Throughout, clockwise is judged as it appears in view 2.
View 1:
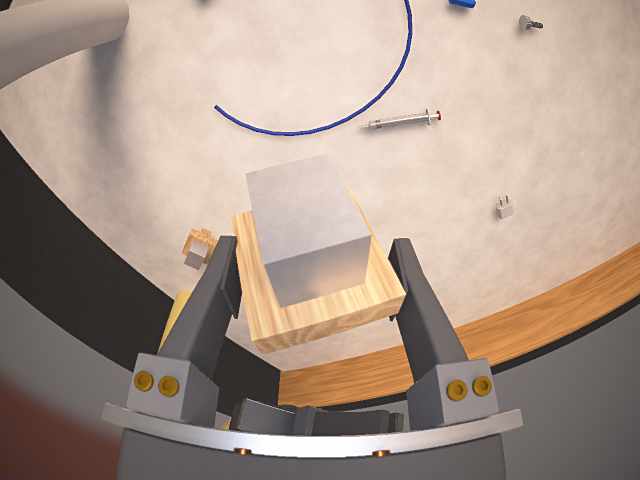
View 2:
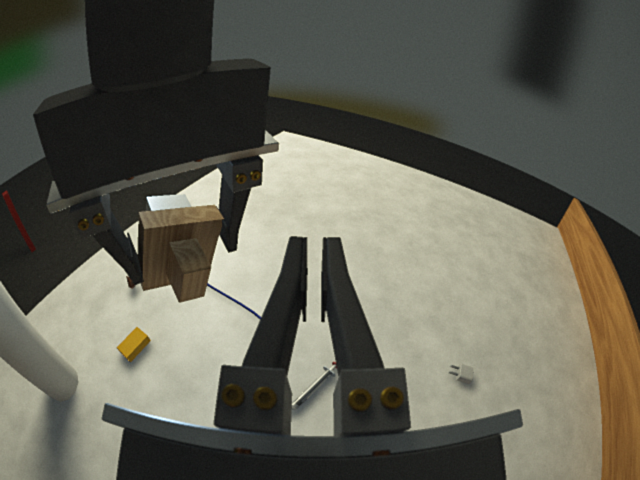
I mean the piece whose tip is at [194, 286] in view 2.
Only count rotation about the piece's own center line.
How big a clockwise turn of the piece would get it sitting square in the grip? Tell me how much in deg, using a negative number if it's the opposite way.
-17
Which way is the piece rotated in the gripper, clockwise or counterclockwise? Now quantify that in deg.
Clockwise, 17°
